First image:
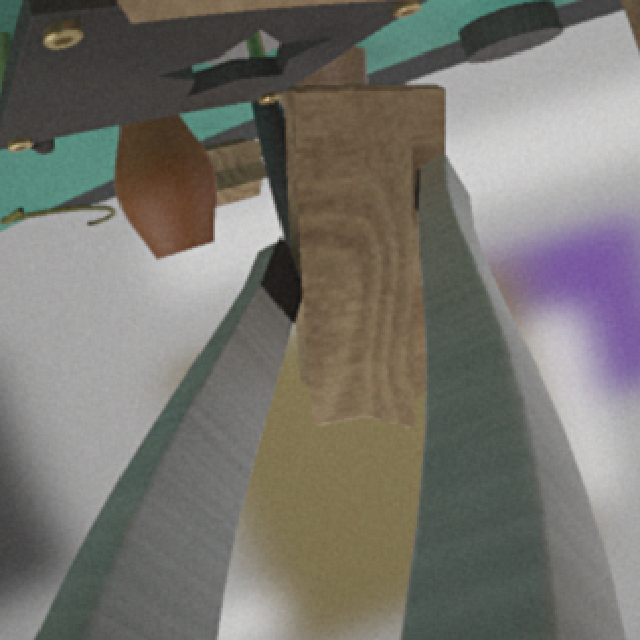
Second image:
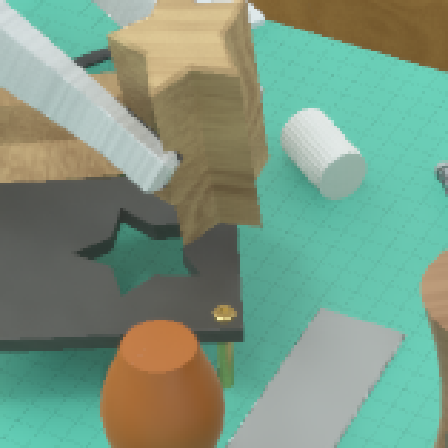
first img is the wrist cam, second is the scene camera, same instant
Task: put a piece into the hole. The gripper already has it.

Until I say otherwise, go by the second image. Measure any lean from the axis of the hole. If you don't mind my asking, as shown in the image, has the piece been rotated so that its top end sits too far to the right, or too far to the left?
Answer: Its top end sits 5° too far to the left.
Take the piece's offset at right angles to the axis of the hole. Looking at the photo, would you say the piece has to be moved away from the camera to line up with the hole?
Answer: No
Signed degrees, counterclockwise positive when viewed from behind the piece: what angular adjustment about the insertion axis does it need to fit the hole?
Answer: +9
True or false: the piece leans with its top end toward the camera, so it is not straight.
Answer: True
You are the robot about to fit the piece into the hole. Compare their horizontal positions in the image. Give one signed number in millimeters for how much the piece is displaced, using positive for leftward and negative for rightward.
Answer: -21.8 mm
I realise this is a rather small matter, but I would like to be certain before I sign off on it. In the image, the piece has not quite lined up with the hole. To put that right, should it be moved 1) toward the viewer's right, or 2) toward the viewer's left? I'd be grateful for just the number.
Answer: 2
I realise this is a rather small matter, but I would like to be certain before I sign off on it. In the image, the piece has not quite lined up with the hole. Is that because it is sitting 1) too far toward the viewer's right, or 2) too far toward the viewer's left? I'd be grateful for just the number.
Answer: 1
